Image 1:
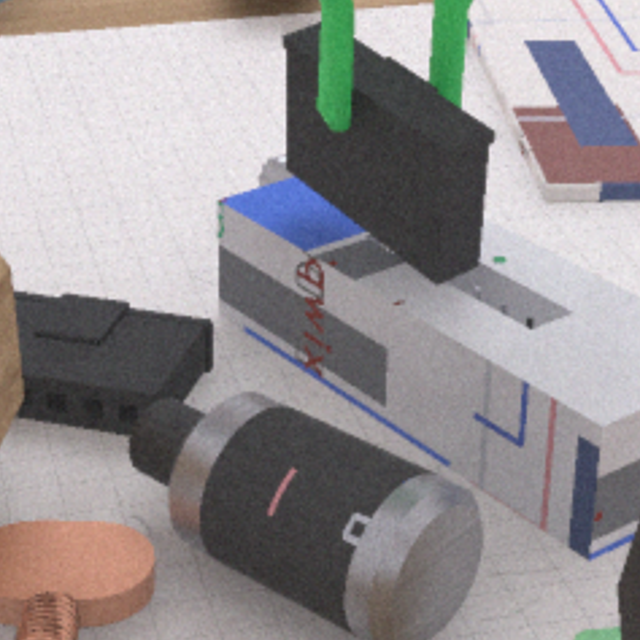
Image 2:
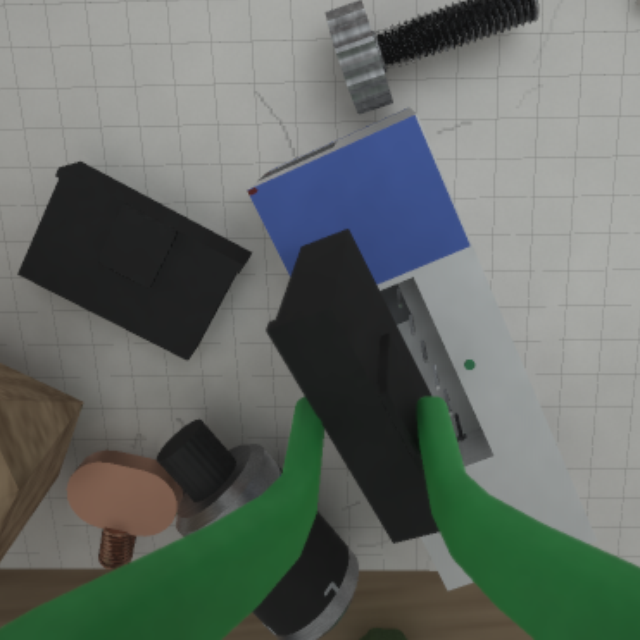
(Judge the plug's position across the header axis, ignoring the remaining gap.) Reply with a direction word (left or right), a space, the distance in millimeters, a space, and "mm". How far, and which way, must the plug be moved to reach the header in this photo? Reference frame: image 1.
right 14.0 mm

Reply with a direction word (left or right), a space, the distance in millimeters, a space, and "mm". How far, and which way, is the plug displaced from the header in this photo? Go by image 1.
left 14.0 mm

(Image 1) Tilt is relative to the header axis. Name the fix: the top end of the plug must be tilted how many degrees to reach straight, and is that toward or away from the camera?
10 degrees away from the camera

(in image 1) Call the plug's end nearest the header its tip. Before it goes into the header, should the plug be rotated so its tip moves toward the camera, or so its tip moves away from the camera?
It should be rotated so its tip moves toward the camera.

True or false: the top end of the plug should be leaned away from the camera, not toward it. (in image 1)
True

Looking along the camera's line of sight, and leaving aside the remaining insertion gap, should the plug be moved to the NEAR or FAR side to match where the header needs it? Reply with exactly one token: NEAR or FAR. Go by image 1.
NEAR

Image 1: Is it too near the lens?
No

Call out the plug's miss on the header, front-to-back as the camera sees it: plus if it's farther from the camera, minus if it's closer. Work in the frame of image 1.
+8.0 mm

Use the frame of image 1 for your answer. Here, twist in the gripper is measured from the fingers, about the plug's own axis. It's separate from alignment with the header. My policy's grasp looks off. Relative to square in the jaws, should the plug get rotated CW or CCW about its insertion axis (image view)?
CW
